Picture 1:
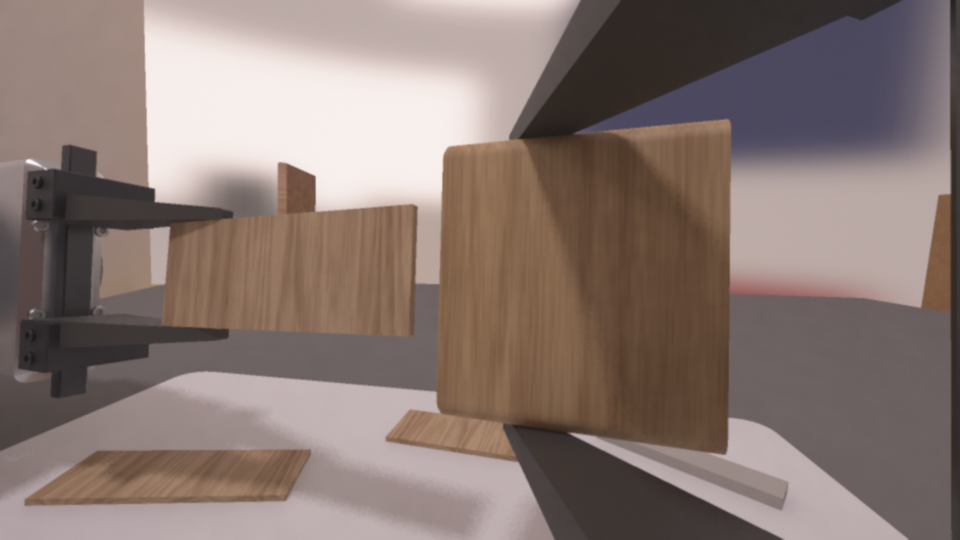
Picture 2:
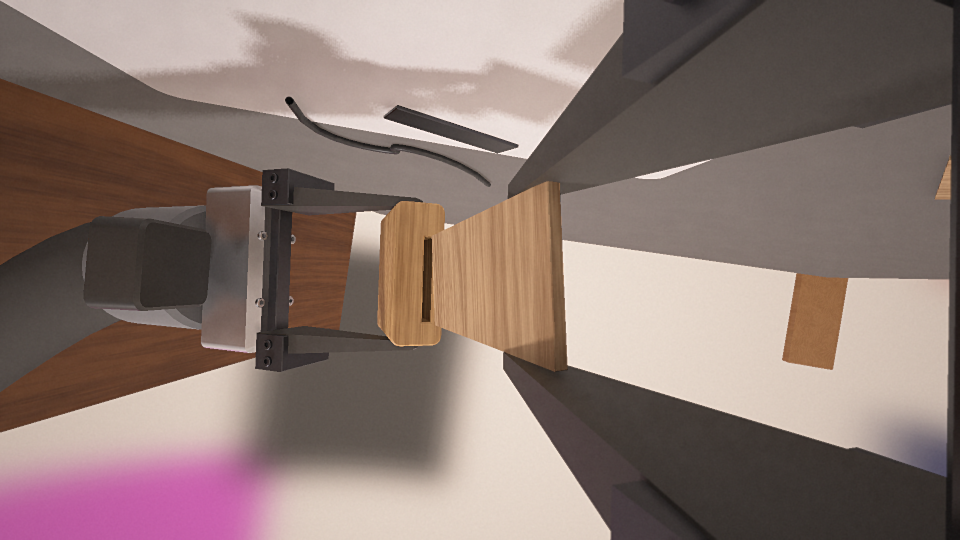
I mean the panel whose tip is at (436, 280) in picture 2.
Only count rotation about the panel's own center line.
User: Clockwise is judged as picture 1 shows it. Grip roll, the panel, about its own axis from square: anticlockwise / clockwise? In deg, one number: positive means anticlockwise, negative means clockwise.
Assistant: -3.5
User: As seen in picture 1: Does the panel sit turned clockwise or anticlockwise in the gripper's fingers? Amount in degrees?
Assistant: 3.5° clockwise
